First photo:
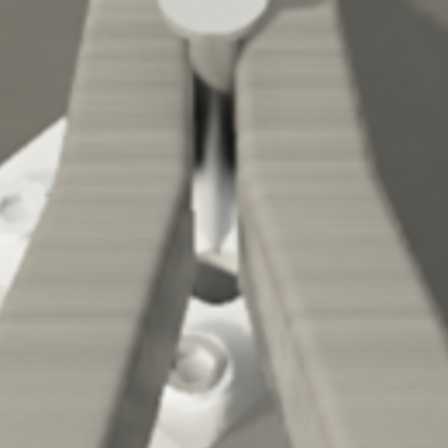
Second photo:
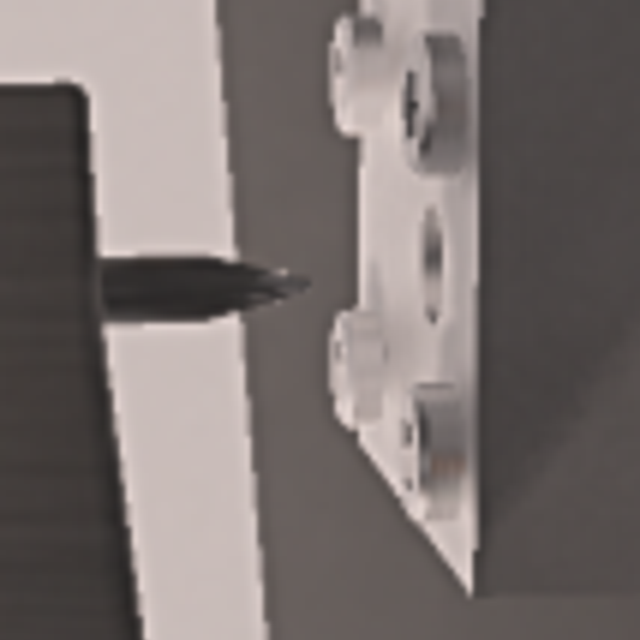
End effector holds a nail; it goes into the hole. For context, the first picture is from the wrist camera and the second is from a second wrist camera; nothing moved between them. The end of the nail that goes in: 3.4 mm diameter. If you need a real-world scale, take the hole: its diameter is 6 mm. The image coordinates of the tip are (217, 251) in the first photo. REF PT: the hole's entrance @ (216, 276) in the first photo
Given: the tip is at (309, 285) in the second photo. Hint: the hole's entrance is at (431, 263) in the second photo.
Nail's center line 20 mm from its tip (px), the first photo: (214, 108)
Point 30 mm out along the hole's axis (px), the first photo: (214, 63)
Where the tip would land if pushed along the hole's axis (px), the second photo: (434, 281)
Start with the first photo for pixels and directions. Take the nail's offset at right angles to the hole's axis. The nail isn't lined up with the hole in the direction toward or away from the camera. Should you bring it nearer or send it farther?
Farther
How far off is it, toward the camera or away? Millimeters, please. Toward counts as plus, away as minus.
+1.2 mm
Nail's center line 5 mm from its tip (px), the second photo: (206, 288)
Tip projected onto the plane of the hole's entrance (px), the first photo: (217, 288)
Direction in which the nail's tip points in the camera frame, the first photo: [0.03, 0.57, 0.82]
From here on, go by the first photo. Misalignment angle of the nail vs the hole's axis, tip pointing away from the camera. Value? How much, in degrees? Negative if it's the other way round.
-0.1
